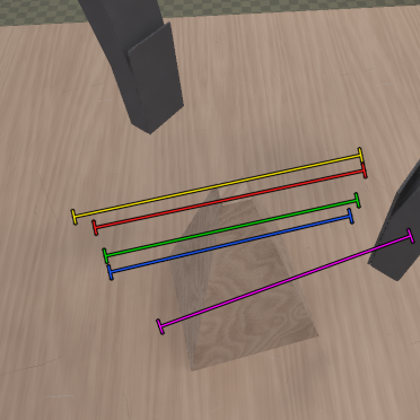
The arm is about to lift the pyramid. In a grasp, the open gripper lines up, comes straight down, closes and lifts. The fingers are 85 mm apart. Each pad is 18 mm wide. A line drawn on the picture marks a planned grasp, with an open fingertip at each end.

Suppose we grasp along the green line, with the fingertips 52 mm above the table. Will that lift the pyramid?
Yes.
